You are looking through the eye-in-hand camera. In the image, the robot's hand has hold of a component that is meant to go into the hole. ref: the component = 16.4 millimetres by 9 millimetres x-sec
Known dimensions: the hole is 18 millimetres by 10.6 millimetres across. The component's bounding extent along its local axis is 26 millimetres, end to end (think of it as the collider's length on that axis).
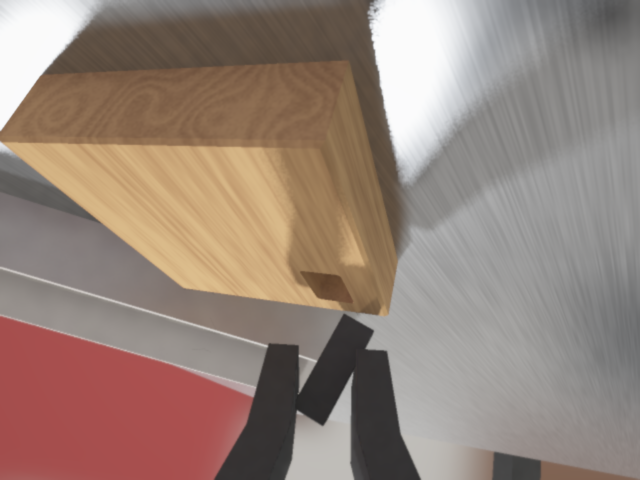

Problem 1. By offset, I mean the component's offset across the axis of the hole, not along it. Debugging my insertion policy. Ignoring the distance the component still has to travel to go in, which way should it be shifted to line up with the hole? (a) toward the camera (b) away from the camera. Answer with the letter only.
a

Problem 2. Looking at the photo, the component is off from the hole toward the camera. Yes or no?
No

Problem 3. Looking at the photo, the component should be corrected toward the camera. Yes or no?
Yes

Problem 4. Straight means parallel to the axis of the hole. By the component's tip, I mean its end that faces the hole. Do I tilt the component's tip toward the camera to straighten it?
No.

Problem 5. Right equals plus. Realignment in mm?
-10.1 mm

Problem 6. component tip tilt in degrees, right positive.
16
